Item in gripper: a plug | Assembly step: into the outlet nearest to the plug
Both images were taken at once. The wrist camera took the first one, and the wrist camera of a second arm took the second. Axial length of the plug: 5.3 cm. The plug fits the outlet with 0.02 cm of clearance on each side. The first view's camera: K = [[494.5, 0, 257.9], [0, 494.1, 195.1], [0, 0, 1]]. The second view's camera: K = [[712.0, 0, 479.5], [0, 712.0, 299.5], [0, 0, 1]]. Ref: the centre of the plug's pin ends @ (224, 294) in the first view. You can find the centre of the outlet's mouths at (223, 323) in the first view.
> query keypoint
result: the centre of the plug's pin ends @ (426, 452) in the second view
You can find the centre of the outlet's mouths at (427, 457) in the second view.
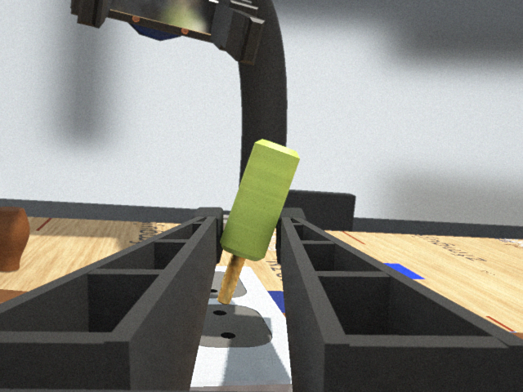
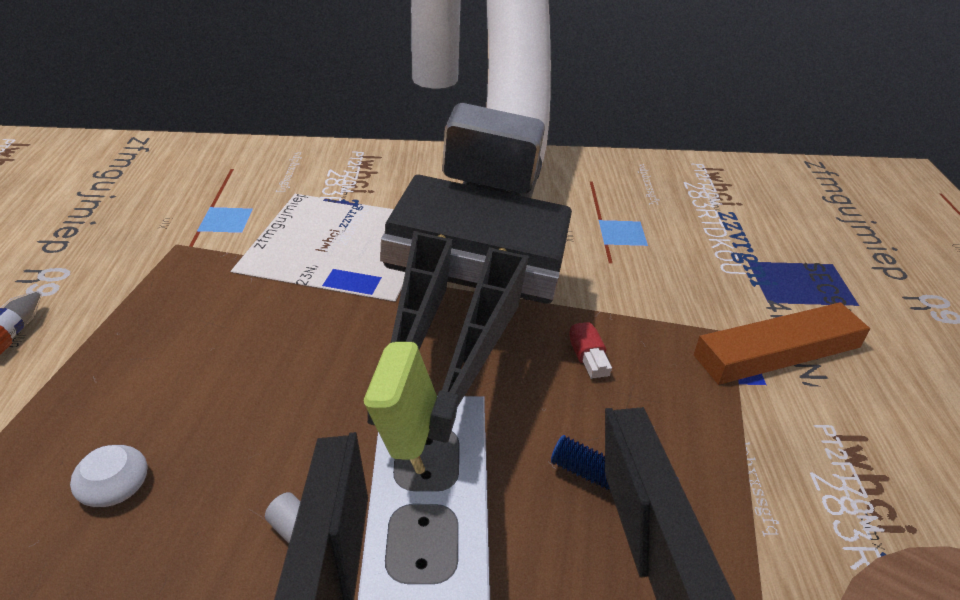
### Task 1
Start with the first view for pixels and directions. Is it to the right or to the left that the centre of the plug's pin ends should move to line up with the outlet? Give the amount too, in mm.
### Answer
1 mm right

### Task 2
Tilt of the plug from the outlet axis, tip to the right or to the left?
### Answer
left

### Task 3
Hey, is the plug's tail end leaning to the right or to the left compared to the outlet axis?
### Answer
right

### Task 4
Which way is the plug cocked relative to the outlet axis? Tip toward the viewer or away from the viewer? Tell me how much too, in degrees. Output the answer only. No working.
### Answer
3° toward

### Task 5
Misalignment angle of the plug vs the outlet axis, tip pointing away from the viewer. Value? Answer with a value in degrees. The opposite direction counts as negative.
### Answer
-3

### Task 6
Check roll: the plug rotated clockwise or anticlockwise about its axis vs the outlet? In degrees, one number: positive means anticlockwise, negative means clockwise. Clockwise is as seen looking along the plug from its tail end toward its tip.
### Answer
-12

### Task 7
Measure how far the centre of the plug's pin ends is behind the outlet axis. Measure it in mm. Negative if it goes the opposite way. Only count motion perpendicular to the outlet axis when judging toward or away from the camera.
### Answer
4

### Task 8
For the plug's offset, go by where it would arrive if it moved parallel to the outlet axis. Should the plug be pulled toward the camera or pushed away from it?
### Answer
pulled
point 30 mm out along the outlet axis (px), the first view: (230, 235)
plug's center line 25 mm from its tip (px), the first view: (249, 225)
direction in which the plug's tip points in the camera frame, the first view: [-0.34, 0.94, 0.06]
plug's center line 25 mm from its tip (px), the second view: (410, 415)
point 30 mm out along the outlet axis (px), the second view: (426, 413)
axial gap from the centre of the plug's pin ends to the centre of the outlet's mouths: 9 mm
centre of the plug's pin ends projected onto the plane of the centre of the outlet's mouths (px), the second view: (426, 464)
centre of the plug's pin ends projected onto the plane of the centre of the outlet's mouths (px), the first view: (222, 319)
